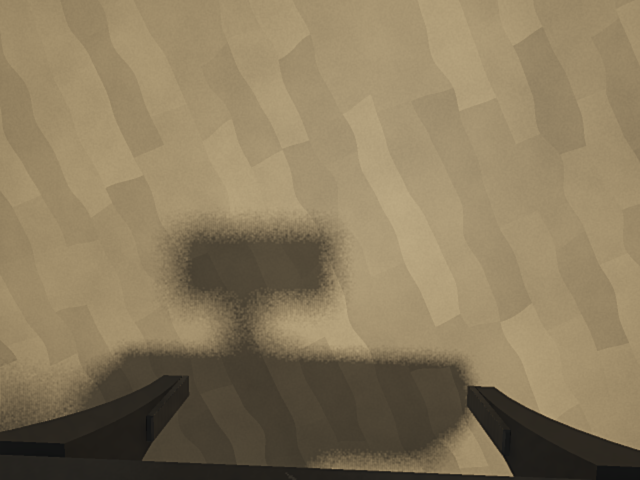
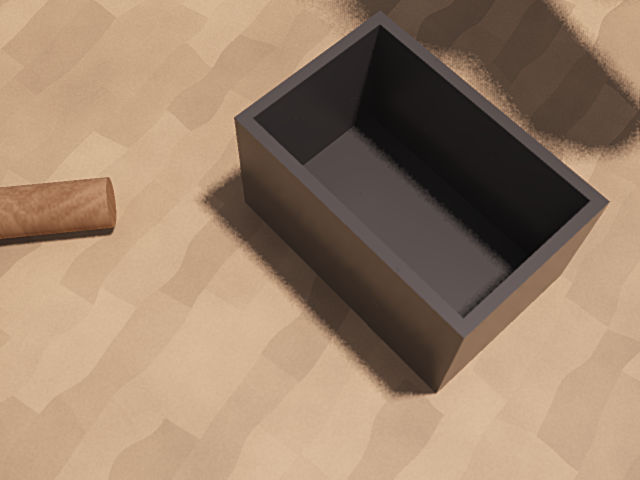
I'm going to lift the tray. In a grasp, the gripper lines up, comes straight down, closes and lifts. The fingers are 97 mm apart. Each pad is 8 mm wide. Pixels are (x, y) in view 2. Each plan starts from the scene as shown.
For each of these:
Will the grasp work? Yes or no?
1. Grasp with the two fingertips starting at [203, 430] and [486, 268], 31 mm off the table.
Yes
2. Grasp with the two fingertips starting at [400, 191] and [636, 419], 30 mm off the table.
Yes
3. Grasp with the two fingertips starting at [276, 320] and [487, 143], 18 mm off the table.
Yes
